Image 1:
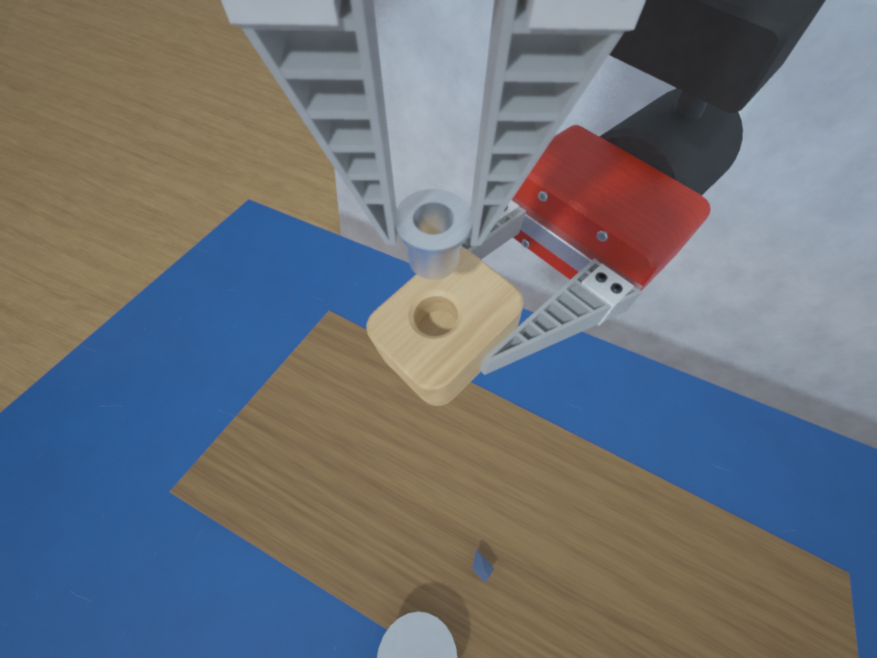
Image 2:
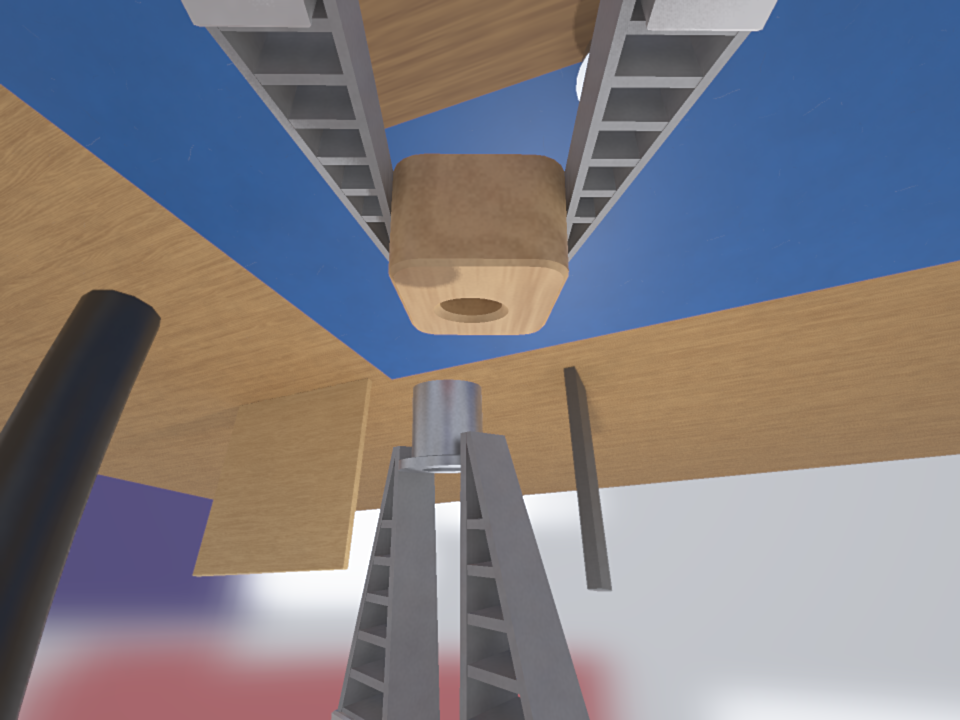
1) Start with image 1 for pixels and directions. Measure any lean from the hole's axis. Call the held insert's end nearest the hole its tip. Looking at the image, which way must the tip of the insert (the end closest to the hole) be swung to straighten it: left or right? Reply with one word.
right

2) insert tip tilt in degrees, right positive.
-5.3

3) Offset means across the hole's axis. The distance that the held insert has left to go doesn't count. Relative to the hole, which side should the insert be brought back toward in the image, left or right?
Left

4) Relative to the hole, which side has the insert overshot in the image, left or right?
Right

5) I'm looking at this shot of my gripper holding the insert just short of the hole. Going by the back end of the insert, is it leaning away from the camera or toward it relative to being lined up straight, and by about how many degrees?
Away from the camera, 1.7°

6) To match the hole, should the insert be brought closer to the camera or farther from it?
Closer

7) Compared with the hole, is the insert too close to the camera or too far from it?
Too far
